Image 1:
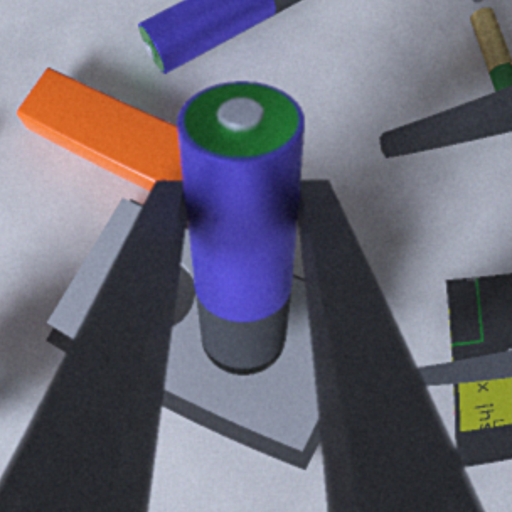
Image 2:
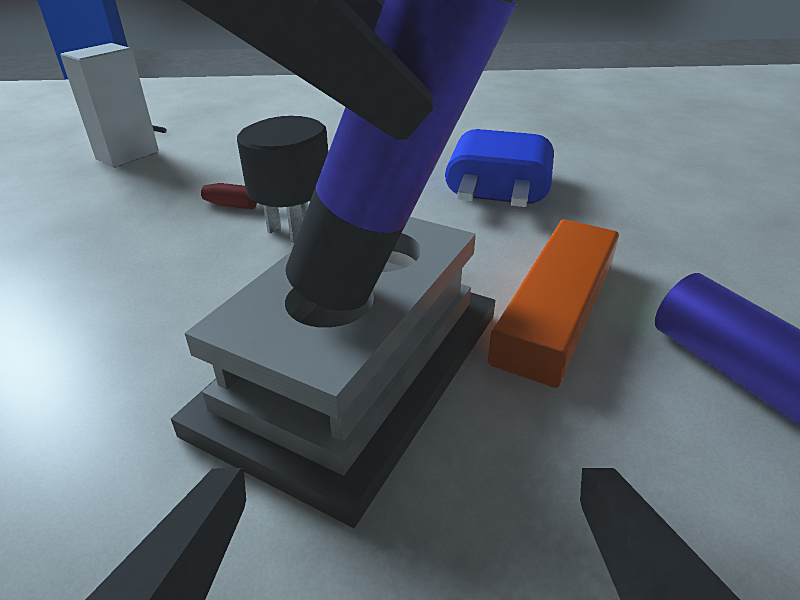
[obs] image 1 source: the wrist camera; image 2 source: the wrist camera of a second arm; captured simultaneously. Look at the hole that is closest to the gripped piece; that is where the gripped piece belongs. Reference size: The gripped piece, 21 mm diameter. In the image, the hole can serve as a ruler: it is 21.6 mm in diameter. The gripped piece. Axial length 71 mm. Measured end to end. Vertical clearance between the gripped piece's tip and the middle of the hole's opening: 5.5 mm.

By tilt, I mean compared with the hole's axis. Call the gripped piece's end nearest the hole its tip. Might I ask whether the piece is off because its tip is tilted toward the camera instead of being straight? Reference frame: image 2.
No
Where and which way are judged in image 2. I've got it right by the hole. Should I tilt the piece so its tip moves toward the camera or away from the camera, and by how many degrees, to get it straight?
Tip toward the camera, 5.1°
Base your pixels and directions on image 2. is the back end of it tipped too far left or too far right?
right
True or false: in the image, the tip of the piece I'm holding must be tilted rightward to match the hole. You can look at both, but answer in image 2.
True
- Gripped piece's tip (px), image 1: [243, 332]
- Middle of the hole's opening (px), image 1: [243, 334]
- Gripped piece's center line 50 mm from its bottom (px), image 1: [242, 199]
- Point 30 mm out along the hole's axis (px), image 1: [242, 320]
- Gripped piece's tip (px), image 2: [328, 281]
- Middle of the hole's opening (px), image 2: [329, 299]
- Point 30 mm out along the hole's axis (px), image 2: [318, 186]
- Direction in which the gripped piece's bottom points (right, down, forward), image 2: [-0.40, 0.72, 0.57]
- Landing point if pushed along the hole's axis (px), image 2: [329, 299]
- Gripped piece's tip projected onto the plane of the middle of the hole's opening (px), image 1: [244, 334]
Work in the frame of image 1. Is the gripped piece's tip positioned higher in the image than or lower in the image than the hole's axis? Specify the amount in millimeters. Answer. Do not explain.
0 mm
